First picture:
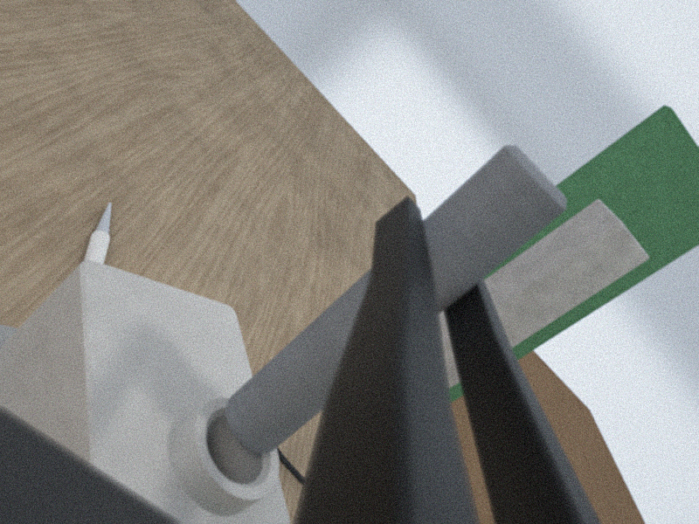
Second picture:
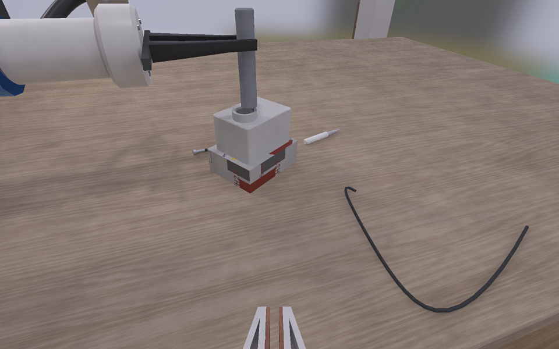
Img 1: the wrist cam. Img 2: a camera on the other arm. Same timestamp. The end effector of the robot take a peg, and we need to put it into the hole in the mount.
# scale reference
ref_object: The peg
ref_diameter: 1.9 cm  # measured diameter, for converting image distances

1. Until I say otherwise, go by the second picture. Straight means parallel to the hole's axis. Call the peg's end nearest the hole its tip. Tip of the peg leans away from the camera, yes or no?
No
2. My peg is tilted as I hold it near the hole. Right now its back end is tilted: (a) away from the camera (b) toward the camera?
a
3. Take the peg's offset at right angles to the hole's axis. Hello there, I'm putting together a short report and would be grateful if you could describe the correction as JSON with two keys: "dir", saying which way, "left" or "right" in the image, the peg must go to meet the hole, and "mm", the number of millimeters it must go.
{"dir": "left", "mm": 6}
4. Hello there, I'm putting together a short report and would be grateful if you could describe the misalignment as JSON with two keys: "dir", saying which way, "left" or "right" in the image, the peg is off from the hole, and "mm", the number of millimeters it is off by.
{"dir": "right", "mm": 6}
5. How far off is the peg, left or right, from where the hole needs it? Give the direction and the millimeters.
6 mm right
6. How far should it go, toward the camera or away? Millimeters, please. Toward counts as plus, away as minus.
+2 mm
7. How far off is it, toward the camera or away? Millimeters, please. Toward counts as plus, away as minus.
-2 mm
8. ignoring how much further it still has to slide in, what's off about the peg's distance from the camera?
it's too far
